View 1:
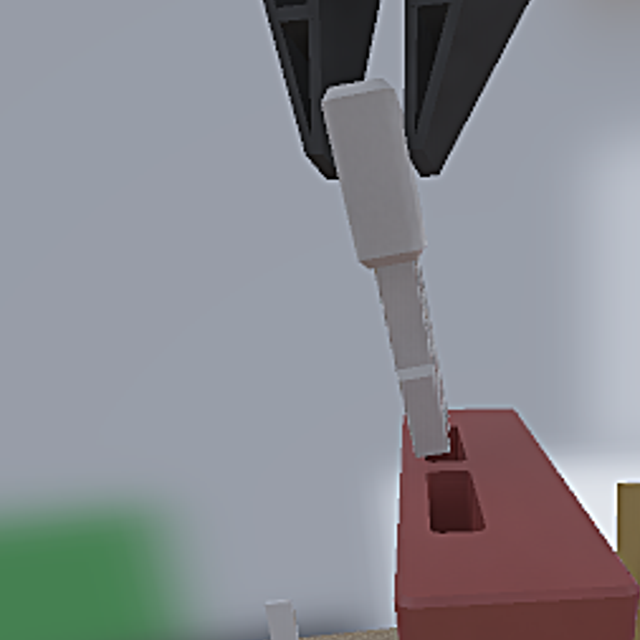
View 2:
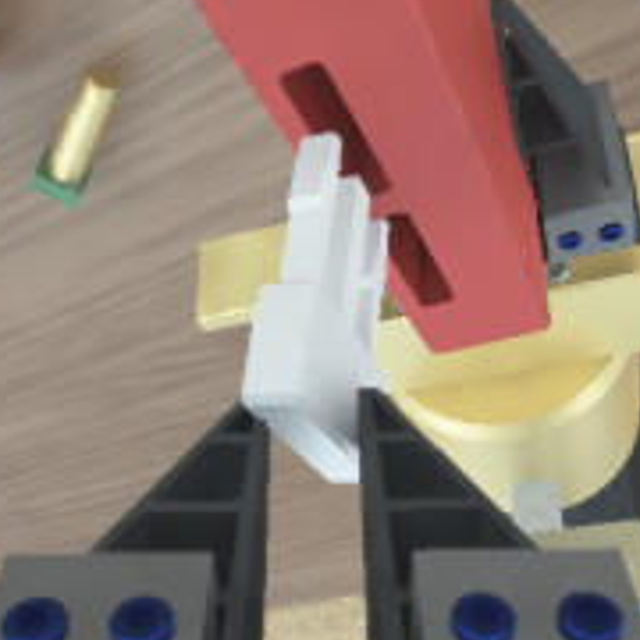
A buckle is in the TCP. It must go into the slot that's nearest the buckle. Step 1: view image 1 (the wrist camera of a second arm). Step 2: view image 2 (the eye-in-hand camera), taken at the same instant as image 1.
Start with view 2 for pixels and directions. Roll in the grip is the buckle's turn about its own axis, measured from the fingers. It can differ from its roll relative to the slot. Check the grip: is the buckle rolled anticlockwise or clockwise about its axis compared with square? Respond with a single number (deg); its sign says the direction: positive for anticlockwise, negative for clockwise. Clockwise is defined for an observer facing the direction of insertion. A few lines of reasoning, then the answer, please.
Across its tip, its midline runs from x=331, y=188 to x=364, y=183
Square in the fingers, that would run from x=329, y=184 to x=365, y=188
So it's rolled about 23° anticlockwise
So: 23
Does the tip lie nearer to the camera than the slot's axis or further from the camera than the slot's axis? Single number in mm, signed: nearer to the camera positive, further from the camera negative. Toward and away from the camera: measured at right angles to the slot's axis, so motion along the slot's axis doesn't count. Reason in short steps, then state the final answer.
View 2: tip at x=347, y=186, slot at x=339, y=137
View 1: tip at x=433, y=434, slot at x=442, y=442
Let g be the gap along the axis, d the offset away from view 2's camera, and s the offset to the right in view 2
s ≈ 1.0 mm
In view 2 it looks 6.6 mm out along the axis: 0.71 g + 0.7 d = 6.6
In view 1 it looks 1.2 mm out along the axis: 0.98 g - 0.2 d - 0.08 s = 1.2
Solving: g = 2.7 mm, d = 6.7 mm
So: -6.7
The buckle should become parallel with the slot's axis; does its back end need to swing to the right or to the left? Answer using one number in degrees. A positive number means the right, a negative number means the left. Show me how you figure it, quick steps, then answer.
Tip at x=347, y=186
30 mm back along its center line: x=323, y=377
If it were straight, that would be at x=351, y=368
The difference has a component of 28.6 px to the left
At about 7.8 px/mm, that's 28.6 / 7.8 = 3.7 mm
Its back end leans asin(3.7 / 30) = 7° that way, so its tip points to the right
So: 7
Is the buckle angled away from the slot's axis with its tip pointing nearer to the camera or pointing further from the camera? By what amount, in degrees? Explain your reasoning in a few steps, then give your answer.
If it were straight, the buckle would be seen about 48° from end-on
It's seen about 54° from end-on
Its back end leans 54 - 48 = 6° further from the camera, so its tip points nearer to the camera
So: Nearer, 6°
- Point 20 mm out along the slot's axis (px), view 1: x=436, y=305
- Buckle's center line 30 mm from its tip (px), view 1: x=386, y=200
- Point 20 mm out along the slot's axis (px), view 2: x=341, y=255
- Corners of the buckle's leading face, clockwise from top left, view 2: x=299, y=138, x=335, y=132, x=389, y=228, x=357, y=232
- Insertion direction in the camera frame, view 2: [0.00, -0.89, 0.45]
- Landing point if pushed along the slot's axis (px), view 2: x=347, y=171
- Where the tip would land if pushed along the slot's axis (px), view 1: x=434, y=452
